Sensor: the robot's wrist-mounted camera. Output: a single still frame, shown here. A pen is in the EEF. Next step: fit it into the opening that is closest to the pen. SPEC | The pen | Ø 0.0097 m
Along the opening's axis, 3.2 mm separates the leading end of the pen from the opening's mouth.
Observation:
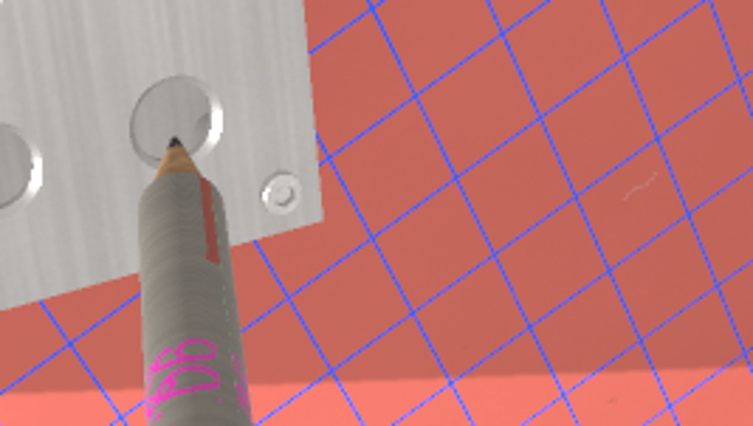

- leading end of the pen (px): x=174, y=140
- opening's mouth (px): x=176, y=124
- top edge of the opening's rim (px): x=175, y=82
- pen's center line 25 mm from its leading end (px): x=182, y=223
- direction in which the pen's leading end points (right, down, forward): [-0.04, -0.57, 0.82]
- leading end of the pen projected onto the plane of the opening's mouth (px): x=165, y=131
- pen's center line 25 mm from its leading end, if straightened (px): x=253, y=215
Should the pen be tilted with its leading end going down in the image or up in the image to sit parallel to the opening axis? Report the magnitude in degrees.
1° down
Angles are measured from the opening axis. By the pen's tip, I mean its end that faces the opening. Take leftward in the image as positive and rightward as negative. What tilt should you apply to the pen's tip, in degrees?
18°
